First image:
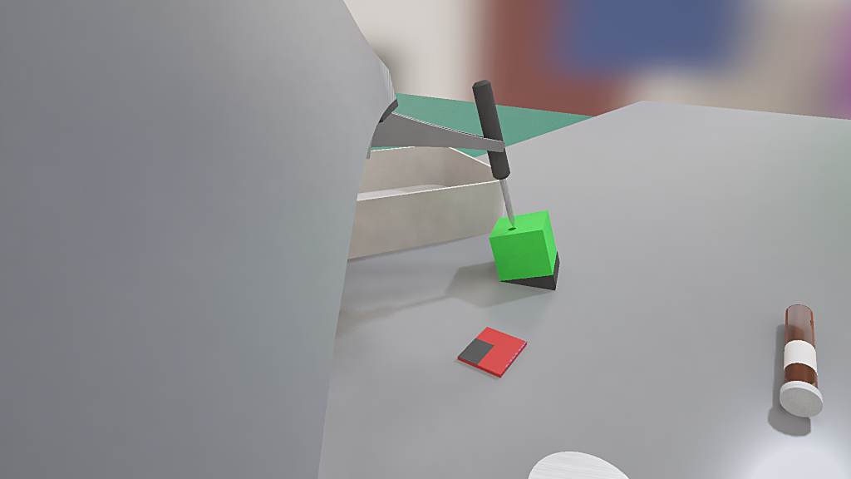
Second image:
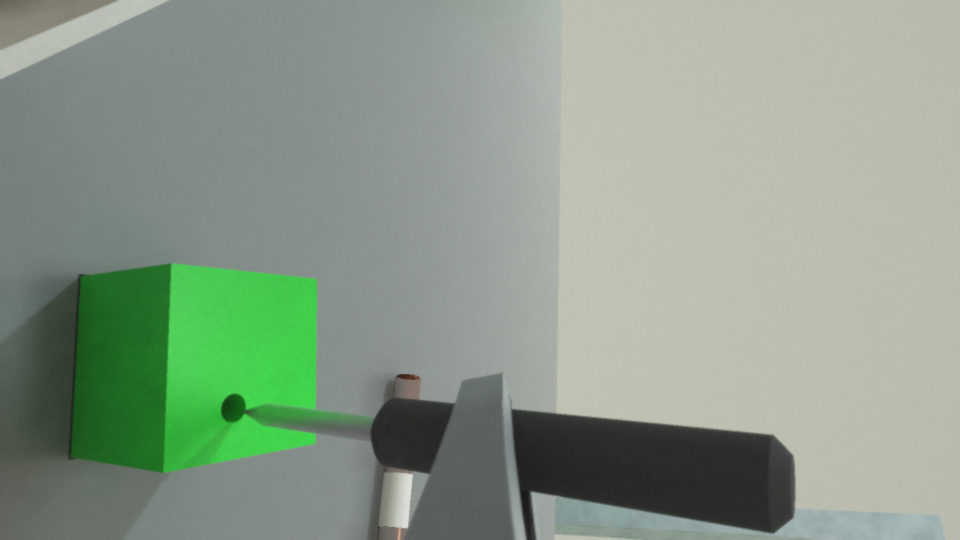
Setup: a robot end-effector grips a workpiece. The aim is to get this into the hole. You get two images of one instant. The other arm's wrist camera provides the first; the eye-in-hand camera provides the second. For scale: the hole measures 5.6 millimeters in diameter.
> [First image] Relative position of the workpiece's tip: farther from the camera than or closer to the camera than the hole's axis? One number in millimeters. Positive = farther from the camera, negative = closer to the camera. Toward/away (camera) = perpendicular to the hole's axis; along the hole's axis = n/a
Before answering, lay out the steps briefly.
The first image: tip at [513, 227], hole at [511, 229]
The second image: tip at [244, 411], hole at [233, 408]
Let g be the gap along the axis, d the offset away from the first image's camera, and s the offset to the right in the first image
s ≈ 1.4 mm
In the first image it looks 0.7 mm out along the axis: 0.94 g + 0.33 d = 0.7
In the second image it looks 0.5 mm across the axis (down is positive): -0.93 d - 0.37 s = 0.5
Solving: g = 1.1 mm, d = -1.1 mm
Answer: -1.1

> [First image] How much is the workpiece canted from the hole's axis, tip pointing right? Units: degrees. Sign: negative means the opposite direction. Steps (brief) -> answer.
Tip at [513, 227]
50 mm back along its center line: [496, 153]
If it were straight, that would be at [495, 152]
The difference has a component of 0.9 px right
At about 1.66 px/mm, that's 0.9 / 1.66 = 0.5 mm
Its tail end leans asin(0.5 / 50) = 1° that way, so its tip points left
Answer: -1

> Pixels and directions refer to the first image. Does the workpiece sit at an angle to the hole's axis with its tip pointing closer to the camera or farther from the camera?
farther
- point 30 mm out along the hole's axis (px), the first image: [501, 185]
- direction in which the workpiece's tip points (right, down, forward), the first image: [0.27, 0.89, 0.36]
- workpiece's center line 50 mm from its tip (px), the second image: [466, 441]
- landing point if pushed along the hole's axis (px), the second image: [240, 411]
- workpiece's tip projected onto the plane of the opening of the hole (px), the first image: [514, 229]
